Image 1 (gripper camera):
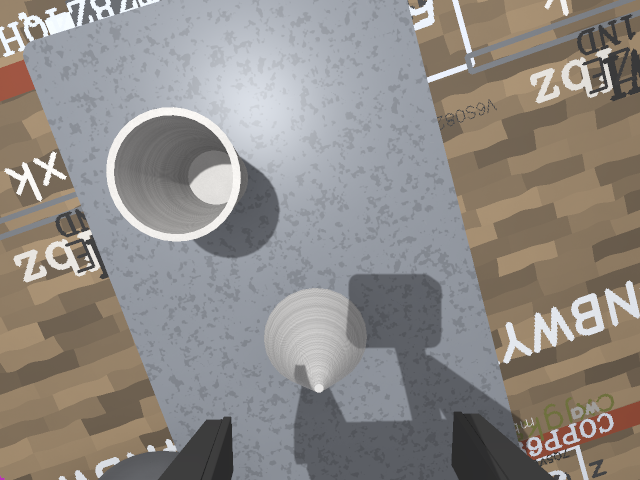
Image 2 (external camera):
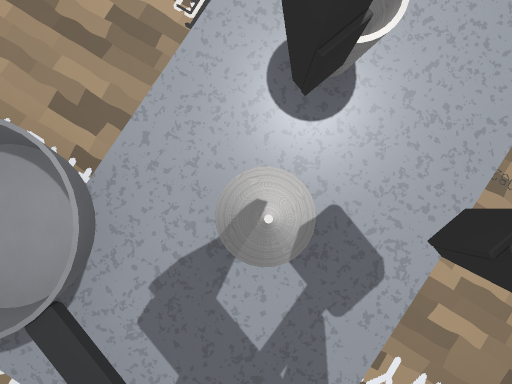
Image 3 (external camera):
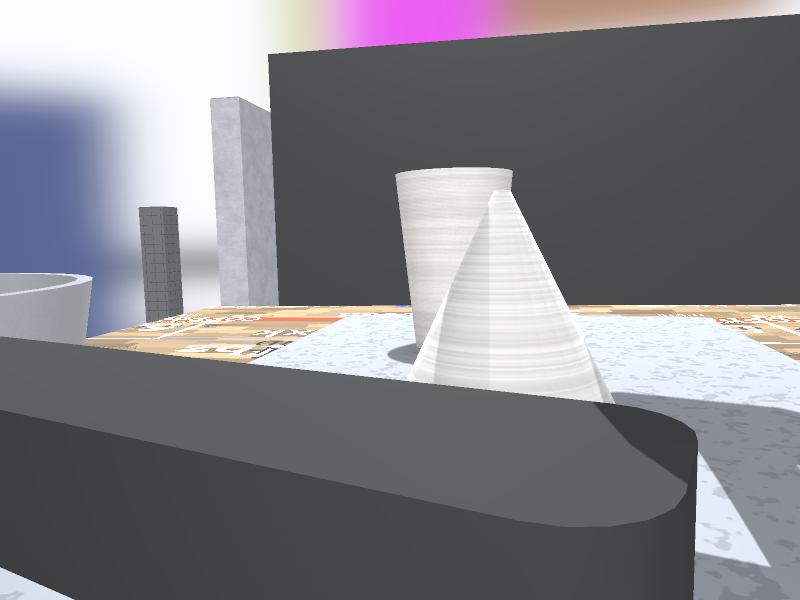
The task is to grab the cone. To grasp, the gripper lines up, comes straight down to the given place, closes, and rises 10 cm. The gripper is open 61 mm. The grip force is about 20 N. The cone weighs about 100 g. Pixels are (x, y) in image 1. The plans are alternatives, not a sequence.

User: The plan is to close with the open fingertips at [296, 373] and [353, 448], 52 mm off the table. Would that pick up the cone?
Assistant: No.

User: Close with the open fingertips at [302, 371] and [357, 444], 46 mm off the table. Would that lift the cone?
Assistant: No

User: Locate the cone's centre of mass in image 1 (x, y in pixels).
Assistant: [316, 349]
